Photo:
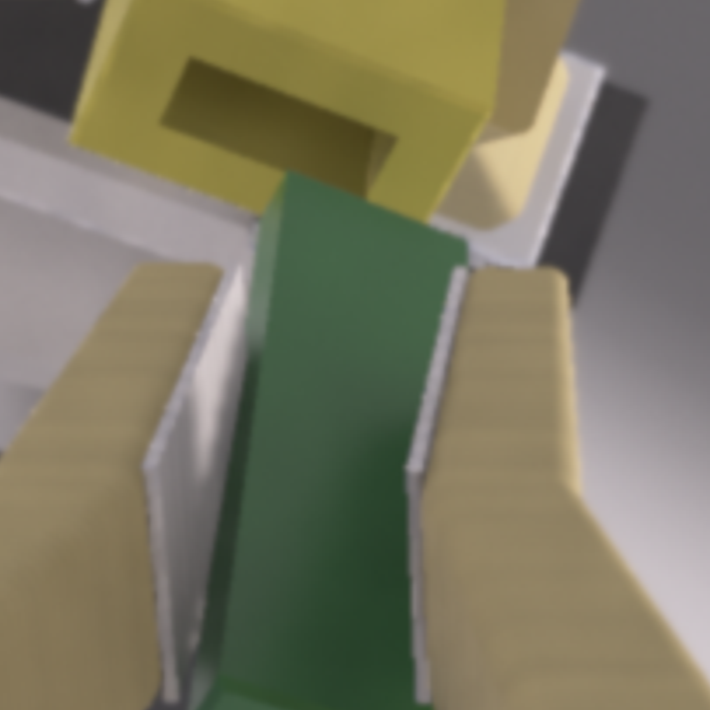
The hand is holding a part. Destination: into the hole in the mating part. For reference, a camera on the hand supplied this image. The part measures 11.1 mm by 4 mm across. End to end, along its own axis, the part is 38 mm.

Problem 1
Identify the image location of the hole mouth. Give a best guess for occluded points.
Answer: (278, 130)
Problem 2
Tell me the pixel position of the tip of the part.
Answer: (365, 224)
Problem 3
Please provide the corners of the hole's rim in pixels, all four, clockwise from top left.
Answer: (189, 55), (399, 137), (363, 202), (157, 124)
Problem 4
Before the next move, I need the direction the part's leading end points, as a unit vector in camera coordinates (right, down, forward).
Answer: [-0.05, -0.68, 0.73]
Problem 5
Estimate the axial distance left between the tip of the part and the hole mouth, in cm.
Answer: 0.55 cm
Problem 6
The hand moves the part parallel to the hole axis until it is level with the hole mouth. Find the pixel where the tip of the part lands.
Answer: (375, 162)
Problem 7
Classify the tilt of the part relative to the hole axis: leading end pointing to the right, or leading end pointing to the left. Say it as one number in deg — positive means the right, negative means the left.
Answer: -2
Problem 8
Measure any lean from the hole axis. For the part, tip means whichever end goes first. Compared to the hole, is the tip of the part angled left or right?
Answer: Left.
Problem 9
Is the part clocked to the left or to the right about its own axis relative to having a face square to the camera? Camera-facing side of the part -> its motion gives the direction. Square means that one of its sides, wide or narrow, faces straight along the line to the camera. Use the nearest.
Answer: Right
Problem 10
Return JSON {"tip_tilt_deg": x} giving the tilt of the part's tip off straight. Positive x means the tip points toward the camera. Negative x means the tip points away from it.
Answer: {"tip_tilt_deg": -2}
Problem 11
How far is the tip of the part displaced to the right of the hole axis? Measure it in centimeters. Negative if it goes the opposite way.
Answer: +0.57
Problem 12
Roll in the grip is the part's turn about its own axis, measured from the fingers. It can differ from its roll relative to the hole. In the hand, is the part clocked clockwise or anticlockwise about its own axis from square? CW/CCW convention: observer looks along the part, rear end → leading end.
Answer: Clockwise
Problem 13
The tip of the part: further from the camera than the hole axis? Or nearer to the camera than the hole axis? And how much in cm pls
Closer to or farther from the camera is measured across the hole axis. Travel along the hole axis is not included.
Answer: Further, 0.10 cm
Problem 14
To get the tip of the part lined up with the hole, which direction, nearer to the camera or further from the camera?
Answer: Nearer
